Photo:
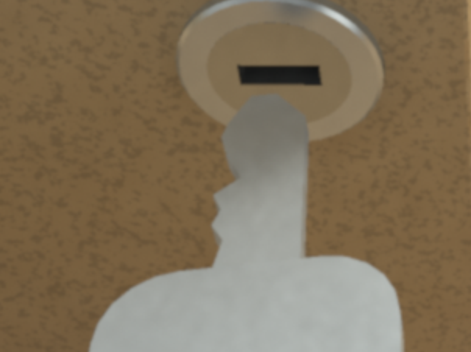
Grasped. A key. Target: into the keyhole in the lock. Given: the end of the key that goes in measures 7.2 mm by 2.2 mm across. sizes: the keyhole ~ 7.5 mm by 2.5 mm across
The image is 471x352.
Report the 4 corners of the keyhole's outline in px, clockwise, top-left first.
(236, 64), (319, 65), (322, 85), (240, 84)
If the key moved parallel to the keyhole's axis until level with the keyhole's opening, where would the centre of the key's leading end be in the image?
(277, 54)
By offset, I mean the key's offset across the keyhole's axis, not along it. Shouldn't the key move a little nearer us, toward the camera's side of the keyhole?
No
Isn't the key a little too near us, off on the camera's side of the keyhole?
Yes
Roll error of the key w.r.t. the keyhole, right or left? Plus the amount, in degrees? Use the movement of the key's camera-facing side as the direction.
left, 1 degree
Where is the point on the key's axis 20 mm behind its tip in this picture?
(253, 291)
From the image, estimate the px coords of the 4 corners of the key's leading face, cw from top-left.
(251, 95), (276, 93), (280, 111), (255, 113)
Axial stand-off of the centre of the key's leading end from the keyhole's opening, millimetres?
6 mm
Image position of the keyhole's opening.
(279, 74)
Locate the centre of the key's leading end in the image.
(266, 103)
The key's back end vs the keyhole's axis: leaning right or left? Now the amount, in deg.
right, 7 degrees
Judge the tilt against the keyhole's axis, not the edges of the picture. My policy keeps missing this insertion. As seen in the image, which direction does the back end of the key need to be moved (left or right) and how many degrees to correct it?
Left, 7 degrees
